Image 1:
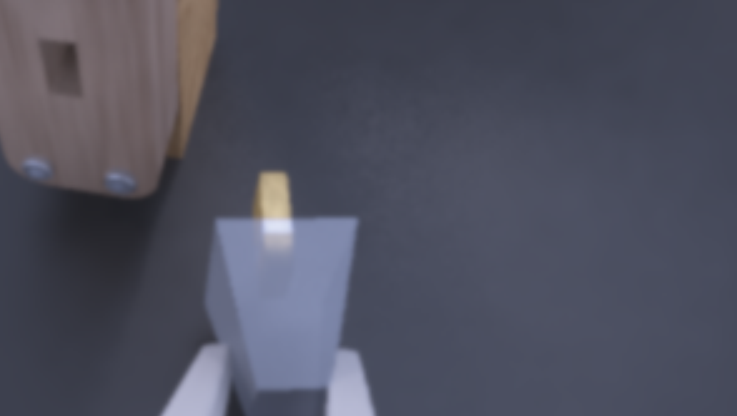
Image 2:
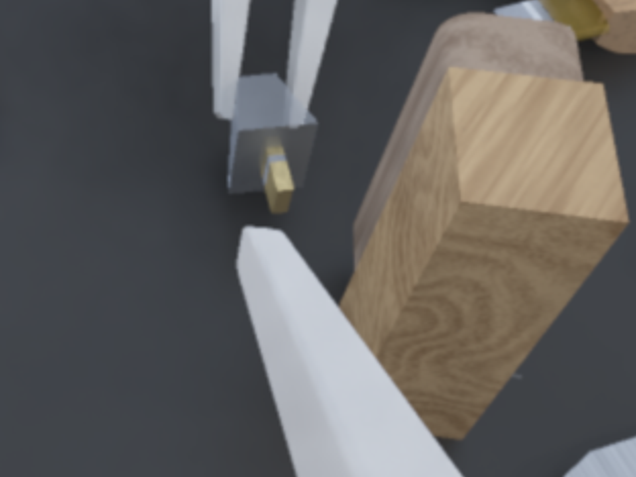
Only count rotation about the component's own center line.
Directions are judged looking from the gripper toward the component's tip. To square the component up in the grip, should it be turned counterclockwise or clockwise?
Counterclockwise

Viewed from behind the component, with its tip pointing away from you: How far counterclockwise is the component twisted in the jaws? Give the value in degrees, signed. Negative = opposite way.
-10

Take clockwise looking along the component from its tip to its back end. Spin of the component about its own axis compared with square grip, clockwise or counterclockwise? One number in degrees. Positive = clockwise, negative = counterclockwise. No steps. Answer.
-10
